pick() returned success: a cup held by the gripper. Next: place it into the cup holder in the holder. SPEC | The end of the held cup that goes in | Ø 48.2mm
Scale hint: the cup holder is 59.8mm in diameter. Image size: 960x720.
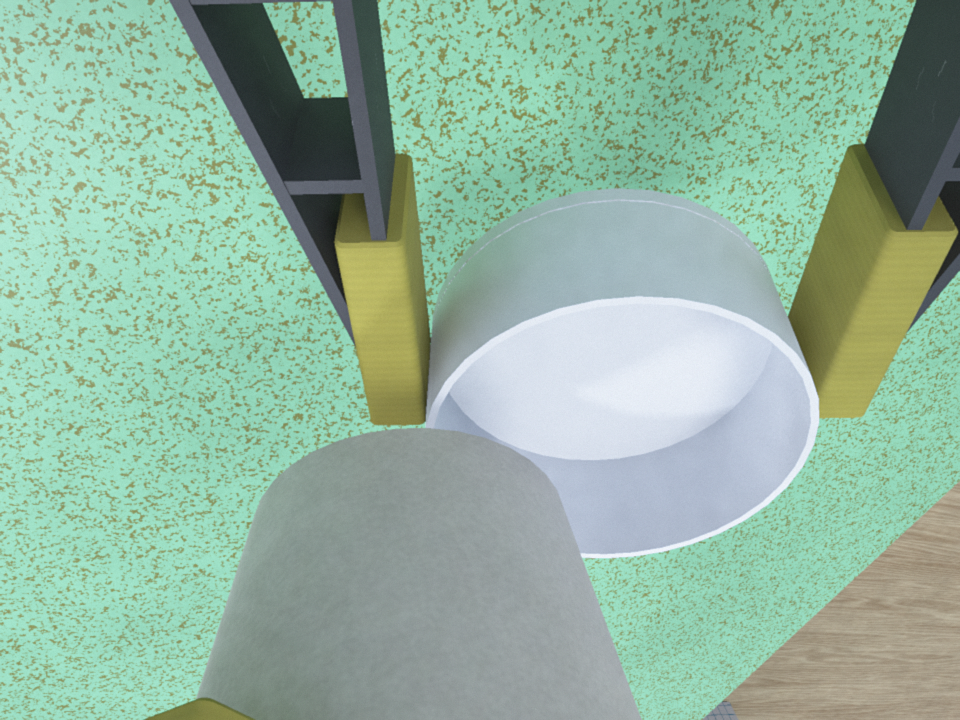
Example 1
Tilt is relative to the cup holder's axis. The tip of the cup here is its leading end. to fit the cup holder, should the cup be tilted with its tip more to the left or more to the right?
right
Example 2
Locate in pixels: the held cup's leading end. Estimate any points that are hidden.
(411, 536)
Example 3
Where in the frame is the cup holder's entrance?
(618, 447)
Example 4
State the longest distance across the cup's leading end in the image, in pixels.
311
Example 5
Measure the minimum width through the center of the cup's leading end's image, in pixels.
192
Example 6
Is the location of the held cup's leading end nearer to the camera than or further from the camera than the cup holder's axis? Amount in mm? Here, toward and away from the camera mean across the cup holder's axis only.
5.6 mm further
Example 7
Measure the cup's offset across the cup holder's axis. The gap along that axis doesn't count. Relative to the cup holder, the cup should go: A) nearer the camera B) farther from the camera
A
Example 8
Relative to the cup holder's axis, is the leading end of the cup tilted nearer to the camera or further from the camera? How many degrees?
2° further
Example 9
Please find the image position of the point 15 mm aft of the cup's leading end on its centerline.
(413, 621)
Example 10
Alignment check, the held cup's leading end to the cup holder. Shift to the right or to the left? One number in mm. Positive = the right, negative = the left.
33.2
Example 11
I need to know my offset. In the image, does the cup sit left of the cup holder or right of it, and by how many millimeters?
Left of it, 33.2 mm
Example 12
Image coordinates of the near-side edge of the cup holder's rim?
(631, 304)
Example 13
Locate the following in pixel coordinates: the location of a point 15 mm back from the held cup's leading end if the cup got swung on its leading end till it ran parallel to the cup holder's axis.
(405, 623)
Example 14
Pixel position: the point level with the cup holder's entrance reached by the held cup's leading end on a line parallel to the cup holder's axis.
(415, 476)
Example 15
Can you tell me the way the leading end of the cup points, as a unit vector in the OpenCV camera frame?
[-0.09, -0.66, 0.75]
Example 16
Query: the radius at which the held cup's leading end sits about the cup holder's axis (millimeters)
33.7
